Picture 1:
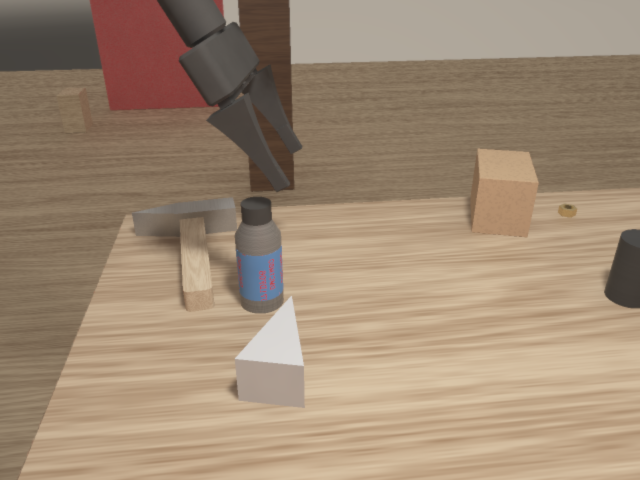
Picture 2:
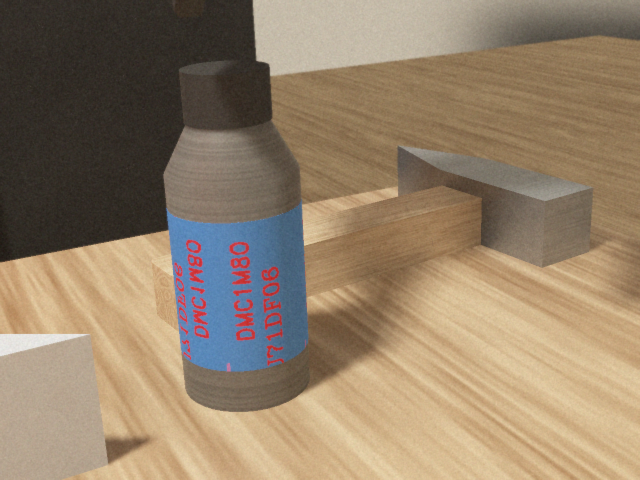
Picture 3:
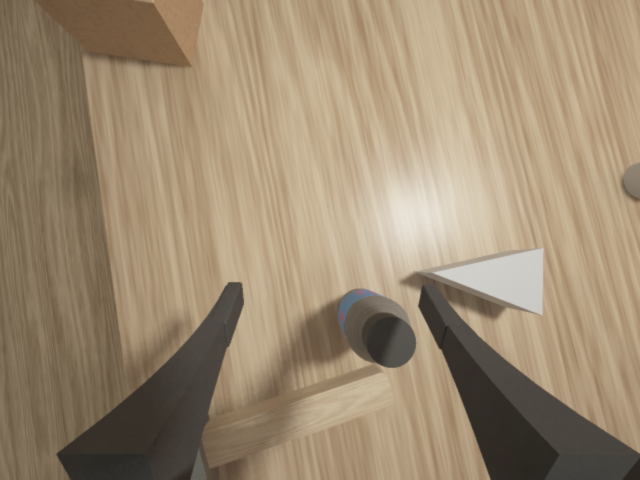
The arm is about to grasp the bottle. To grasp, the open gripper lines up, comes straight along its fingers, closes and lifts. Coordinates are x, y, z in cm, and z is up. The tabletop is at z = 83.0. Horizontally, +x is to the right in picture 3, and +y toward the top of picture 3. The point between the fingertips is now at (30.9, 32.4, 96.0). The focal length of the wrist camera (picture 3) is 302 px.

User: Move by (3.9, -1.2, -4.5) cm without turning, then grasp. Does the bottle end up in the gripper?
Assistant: Yes.

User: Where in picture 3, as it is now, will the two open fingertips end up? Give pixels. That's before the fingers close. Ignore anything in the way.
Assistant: (319, 305) and (454, 307)

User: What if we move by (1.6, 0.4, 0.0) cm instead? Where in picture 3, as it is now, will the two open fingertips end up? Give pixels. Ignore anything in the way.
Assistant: (275, 285) and (450, 287)

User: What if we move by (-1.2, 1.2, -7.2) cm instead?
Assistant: (250, 268) and (369, 270)
